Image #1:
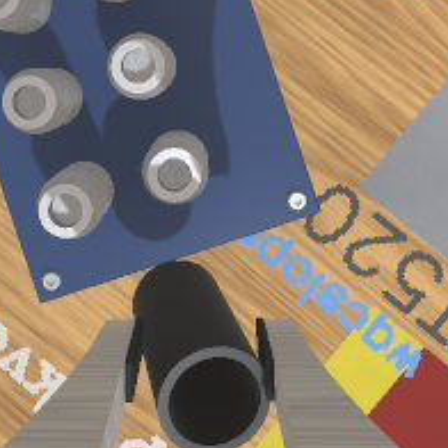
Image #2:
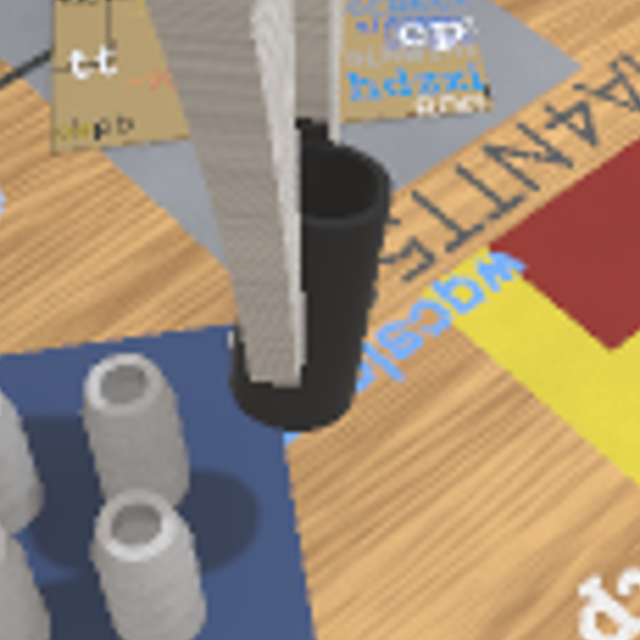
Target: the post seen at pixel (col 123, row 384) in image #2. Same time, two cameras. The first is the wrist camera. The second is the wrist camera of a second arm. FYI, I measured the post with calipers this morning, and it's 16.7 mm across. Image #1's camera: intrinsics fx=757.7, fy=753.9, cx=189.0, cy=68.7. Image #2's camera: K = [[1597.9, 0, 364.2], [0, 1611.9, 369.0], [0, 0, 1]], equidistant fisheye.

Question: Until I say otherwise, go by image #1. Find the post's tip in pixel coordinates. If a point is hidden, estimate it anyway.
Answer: (174, 175)
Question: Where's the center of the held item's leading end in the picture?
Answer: (176, 302)
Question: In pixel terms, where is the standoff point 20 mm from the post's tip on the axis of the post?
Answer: (171, 188)
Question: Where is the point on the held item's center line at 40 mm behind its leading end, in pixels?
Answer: (212, 394)
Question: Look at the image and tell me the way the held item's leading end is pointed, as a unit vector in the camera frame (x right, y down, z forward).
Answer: [-0.18, -0.12, 0.98]
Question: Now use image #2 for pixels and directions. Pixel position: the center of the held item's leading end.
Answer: (291, 386)
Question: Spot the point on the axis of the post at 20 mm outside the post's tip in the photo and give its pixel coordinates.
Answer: (107, 311)
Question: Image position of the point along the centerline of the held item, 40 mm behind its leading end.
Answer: (321, 194)
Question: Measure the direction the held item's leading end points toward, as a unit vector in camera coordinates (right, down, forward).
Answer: [-0.14, 0.71, 0.69]
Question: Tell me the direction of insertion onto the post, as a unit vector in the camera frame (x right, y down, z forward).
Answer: [0.01, 0.59, 0.81]
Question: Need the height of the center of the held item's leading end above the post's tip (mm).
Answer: 4.8 mm
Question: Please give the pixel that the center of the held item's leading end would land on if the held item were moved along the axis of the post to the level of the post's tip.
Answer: (293, 403)
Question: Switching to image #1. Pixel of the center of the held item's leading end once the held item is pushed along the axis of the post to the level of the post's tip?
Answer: (177, 296)
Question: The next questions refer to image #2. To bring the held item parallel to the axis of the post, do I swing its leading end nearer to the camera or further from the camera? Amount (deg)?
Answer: Further, 8°
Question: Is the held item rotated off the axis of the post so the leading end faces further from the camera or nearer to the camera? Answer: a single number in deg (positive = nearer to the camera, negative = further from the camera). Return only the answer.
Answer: +8
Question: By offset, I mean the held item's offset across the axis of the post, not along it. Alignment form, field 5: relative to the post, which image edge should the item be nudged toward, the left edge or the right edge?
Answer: Left edge
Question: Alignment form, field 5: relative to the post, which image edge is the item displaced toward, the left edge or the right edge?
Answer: Right edge
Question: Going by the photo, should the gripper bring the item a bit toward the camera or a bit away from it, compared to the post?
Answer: A bit away from the camera, 9.4 mm.
